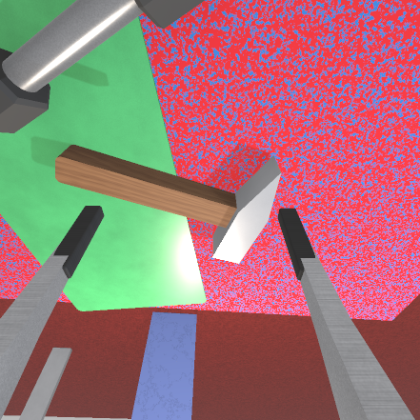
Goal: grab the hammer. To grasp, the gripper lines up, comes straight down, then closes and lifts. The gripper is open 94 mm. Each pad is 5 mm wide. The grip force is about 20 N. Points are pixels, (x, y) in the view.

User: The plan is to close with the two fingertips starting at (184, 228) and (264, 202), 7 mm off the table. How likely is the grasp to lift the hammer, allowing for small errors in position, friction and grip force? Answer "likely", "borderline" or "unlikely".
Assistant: borderline
